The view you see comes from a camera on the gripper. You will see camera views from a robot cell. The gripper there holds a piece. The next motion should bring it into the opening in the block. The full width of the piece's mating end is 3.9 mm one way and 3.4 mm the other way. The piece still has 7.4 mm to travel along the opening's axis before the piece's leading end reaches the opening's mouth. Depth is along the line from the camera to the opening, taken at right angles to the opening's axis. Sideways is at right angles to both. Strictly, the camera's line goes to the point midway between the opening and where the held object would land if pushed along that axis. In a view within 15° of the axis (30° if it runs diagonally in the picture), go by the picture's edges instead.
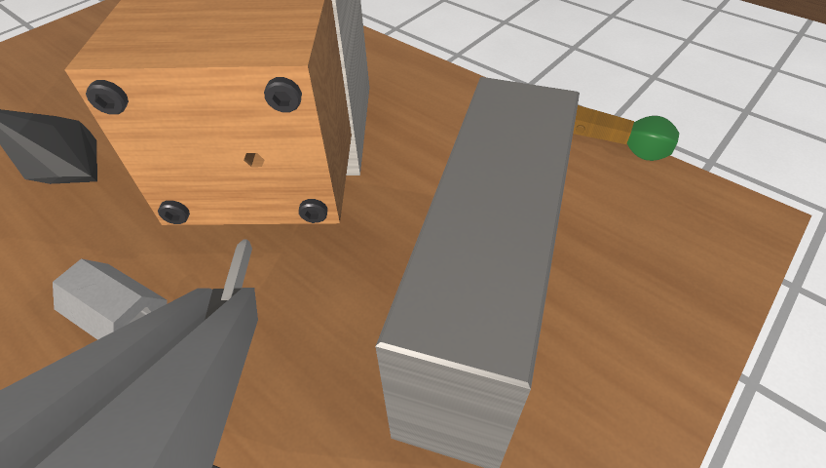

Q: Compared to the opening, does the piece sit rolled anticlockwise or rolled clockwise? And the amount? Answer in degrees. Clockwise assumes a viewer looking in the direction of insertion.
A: 1.2° anticlockwise
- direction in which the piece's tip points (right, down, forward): [0.01, -0.77, 0.64]
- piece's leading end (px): (245, 241)
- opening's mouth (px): (254, 160)
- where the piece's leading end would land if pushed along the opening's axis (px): (252, 217)
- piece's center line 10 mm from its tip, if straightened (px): (236, 276)
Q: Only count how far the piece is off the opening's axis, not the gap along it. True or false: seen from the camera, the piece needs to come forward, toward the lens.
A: True
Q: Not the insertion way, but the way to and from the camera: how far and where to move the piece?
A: 19 mm closer to the camera
